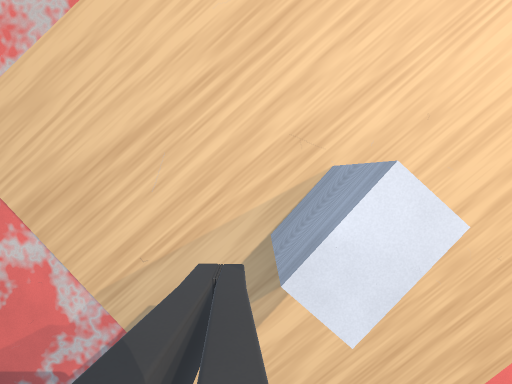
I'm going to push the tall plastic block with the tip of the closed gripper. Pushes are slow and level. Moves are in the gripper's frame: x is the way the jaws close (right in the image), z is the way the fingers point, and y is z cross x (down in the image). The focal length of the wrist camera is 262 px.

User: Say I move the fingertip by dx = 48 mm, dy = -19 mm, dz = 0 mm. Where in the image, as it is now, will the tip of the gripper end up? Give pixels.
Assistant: (332, 248)

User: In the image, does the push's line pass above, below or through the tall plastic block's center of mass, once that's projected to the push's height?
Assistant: Through it

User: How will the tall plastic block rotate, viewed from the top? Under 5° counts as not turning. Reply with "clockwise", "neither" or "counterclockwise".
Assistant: neither

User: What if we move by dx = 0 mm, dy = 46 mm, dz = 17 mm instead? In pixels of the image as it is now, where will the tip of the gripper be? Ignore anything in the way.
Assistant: (224, 360)

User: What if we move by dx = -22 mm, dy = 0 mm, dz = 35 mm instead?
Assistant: (191, 260)

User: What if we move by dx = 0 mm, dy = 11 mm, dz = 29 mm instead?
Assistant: (228, 284)

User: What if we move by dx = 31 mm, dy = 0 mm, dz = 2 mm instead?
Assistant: (291, 288)
